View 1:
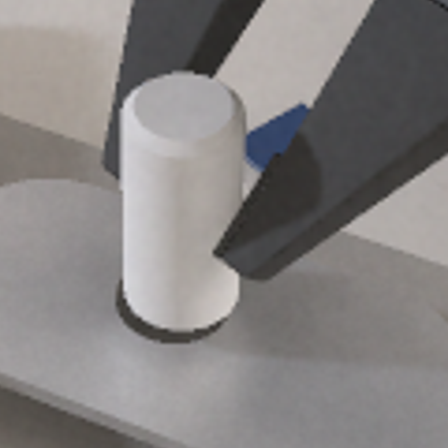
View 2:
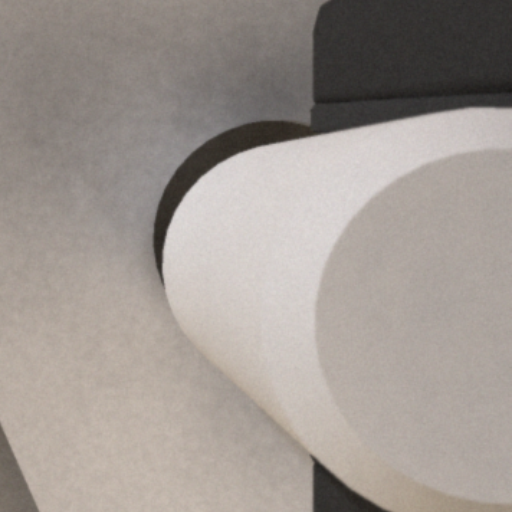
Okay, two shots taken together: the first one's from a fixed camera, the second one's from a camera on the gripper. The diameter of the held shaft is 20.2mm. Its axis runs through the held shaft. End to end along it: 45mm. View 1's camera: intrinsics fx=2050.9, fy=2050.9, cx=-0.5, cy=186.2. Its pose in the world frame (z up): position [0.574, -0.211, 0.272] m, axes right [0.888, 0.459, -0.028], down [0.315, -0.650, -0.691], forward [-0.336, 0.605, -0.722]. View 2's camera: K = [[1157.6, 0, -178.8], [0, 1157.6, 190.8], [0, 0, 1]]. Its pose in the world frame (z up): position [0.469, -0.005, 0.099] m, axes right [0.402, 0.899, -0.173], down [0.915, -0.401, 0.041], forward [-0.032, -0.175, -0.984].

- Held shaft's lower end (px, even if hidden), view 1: (181, 295)
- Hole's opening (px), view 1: (173, 299)
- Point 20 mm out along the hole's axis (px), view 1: (177, 222)
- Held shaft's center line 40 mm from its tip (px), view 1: (183, 128)
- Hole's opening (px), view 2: (276, 239)
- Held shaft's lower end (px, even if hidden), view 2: (284, 264)
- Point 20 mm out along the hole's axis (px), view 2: (338, 263)
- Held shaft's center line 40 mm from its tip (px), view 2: (461, 314)
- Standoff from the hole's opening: 2.7 mm
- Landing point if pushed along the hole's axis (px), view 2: (277, 261)
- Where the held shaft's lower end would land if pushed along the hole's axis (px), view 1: (180, 305)

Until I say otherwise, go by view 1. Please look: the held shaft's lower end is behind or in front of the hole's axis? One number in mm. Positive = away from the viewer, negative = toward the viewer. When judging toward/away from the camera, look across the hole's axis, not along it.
-1.3

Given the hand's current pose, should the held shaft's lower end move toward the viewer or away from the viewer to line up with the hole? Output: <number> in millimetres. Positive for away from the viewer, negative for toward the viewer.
+1.3

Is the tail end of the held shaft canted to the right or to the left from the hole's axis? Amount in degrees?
Left, 2°

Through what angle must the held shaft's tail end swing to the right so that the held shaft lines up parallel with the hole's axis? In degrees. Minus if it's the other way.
+2

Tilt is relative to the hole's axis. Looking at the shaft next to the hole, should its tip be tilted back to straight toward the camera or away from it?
Its tip should be tilted back away from the camera.

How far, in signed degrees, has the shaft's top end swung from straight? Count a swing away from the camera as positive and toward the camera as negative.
+2°

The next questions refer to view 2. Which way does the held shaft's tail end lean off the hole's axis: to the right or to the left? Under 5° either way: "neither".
neither
